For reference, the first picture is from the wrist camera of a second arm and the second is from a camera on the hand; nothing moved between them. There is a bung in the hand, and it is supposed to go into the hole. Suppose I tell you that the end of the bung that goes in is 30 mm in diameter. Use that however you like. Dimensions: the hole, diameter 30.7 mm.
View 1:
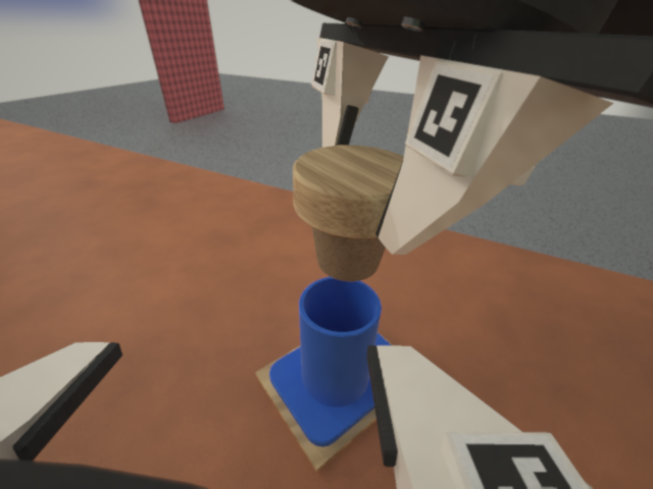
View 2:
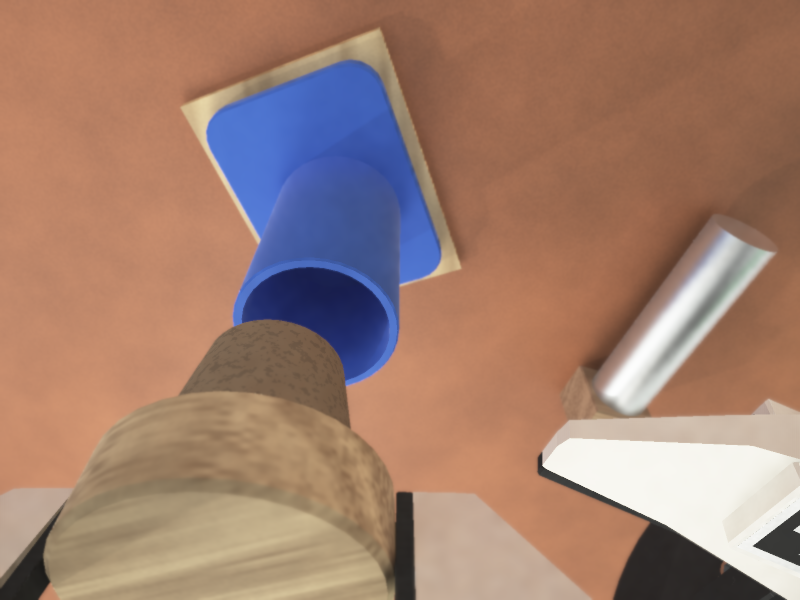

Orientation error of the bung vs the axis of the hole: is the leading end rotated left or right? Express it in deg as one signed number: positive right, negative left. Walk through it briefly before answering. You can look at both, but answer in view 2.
Leading end at [275, 374]
30 mm back along its center line: [240, 524]
If it were straight, that would be at [235, 525]
The difference has a component of 4.4 px right
At about 7.51 px/mm, that's 4.4 / 7.51 = 0.6 mm
Its tail end leans asin(0.6 / 30) = 1° that way, so its leading end points left
Answer: -1
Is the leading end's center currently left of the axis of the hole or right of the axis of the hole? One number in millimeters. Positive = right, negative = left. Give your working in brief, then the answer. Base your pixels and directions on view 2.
Leading end at [275, 374], hole at [316, 329]
Gap along the axis ≈ 18.1 mm
Pushed straight in, it lands at [291, 313]
Its miss has a component of 27.4 px left
Scale that way ≈ 4.92 px/mm
Offset = 27.4 / 4.92 = 5.6 mm
Answer: -5.6
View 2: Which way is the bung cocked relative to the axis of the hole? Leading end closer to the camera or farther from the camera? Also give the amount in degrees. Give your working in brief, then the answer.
Leading end at [275, 374]
30 mm back along its center line: [240, 524]
If it were straight, that would be at [235, 525]
The difference has a component of 1.9 px closer to the camera
At about 4.23 px/mm, that's 1.9 / 4.23 = 0.4 mm
Its tail end leans asin(0.4 / 30) = 1° that way, so its leading end points farther from the camera
Answer: Farther, 1°
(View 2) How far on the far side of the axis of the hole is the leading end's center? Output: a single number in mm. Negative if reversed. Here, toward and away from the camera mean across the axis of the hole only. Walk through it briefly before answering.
View 2: leading end at [275, 374], hole at [316, 329]
View 1: leading end at [347, 260], hole at [340, 302]
Let g be the gap along the axis, d the offset away from view 2's camera, and s the offset to the right in view 2
s ≈ -5.6 mm
In view 2 it looks 9.2 mm out along the axis: 0.63 g + 0.78 d + 0.03 s = 9.2
In view 1 it looks 2.0 mm across the axis (right is positive): -0.99 d + 0.13 s = 2.0
Solving: g = 18.3 mm, d = -2.8 mm
Answer: -2.8
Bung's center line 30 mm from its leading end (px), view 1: [354, 193]
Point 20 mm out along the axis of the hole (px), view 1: [342, 265]
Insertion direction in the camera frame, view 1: [-0.02, 0.81, 0.58]
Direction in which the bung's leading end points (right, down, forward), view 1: [-0.04, 0.80, 0.60]
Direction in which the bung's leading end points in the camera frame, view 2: [-0.01, -0.58, 0.81]
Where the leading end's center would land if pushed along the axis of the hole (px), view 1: [345, 293]
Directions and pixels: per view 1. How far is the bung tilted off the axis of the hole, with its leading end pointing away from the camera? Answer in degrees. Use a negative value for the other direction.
1
